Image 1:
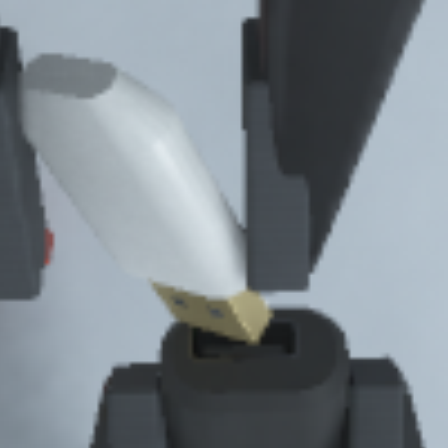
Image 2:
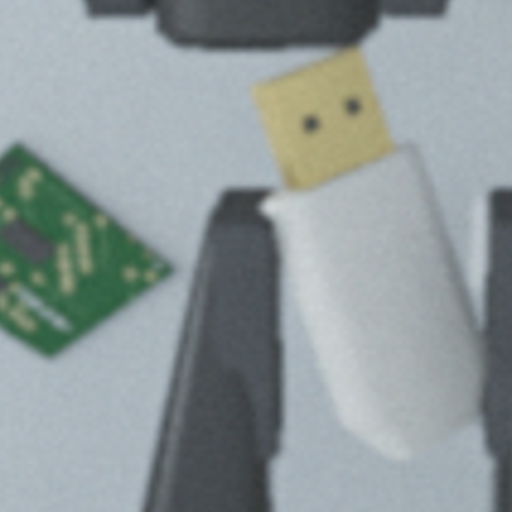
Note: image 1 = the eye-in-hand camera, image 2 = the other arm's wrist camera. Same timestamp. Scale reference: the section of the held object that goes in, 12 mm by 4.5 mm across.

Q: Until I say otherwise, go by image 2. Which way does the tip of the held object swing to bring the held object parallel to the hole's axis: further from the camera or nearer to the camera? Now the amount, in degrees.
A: nearer, 5°
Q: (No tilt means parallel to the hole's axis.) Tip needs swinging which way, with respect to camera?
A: Toward the camera.
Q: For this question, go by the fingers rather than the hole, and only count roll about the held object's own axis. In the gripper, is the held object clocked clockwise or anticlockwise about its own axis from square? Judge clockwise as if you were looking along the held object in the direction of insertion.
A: clockwise
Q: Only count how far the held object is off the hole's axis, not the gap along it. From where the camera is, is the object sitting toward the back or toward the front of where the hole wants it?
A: back
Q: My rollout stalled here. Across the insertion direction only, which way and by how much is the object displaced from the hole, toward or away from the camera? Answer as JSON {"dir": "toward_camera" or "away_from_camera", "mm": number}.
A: {"dir": "away_from_camera", "mm": 1.1}
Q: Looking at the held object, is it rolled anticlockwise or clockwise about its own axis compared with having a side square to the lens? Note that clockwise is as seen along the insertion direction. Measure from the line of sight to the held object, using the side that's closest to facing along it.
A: clockwise
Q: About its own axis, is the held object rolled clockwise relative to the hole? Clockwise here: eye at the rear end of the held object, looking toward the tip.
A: yes
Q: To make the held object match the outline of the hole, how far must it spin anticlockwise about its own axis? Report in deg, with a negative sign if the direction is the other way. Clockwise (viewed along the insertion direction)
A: 31
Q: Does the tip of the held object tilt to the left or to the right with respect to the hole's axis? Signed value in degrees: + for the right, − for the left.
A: -18
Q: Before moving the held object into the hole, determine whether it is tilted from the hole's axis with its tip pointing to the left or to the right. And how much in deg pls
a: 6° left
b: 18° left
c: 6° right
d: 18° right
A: b
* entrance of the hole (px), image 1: (243, 340)
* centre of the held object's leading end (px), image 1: (223, 317)
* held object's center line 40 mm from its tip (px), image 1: (84, 101)
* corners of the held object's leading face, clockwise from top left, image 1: (192, 290), (273, 314), (255, 345), (174, 320)
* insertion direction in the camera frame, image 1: [0.02, 0.58, 0.82]
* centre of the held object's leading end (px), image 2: (304, 65)
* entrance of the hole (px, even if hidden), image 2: (280, 39)
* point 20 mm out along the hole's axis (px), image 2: (283, 223)
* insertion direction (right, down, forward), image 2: [0.00, -0.97, -0.22]
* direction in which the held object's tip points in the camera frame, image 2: [-0.32, -0.94, -0.15]
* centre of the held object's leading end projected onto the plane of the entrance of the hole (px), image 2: (304, 37)
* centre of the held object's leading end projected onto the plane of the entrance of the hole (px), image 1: (223, 332)
